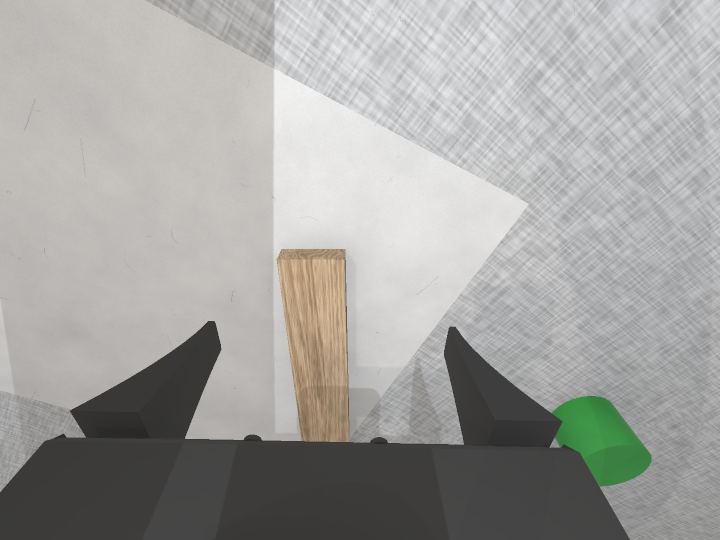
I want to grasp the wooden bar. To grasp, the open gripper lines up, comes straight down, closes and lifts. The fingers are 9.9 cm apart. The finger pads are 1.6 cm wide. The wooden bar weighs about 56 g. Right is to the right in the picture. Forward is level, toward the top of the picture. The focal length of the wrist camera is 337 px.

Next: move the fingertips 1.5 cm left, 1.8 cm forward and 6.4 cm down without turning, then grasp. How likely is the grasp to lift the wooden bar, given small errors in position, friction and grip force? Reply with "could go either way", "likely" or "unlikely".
could go either way

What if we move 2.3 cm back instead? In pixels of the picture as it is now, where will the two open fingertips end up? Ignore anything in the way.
(228, 372) and (439, 377)

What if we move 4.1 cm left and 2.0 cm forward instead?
(106, 295) and (351, 301)
